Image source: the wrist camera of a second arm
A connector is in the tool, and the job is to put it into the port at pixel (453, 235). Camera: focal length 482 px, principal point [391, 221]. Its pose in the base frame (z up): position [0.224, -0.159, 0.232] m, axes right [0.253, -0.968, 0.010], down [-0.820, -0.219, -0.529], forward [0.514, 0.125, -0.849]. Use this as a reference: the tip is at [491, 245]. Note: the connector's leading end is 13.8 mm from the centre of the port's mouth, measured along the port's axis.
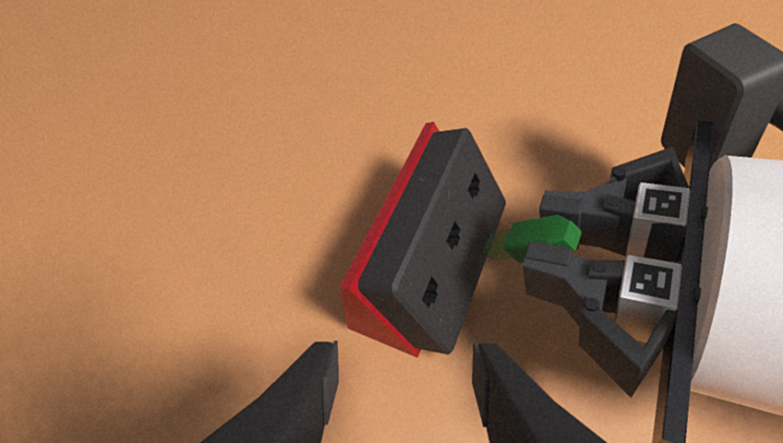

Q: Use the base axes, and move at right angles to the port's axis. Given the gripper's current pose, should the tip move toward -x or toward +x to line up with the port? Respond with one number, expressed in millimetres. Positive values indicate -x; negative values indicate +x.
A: 2.1
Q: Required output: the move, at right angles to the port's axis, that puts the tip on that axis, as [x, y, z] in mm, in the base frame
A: [-2.1, 6.3, 9.5]
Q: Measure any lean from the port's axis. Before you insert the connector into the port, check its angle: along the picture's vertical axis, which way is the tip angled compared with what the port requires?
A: Down
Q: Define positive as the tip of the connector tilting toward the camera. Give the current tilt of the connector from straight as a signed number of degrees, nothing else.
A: -19
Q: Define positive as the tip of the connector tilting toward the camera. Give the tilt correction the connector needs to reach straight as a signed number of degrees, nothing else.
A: 19
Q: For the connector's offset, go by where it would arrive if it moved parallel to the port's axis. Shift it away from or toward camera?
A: Toward
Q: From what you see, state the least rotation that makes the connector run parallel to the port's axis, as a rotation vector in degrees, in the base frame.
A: [20, 0, 5]
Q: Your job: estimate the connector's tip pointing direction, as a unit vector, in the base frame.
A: [0.18, 0.60, -0.78]
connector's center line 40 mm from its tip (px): [564, 236]
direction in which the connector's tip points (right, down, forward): [-0.54, 0.13, 0.83]
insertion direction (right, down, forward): [-0.79, 0.00, 0.62]
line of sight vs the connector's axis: 45°
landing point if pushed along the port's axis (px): [465, 244]
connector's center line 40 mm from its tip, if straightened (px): [581, 249]
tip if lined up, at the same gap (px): [480, 236]
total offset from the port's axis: 11.6 mm
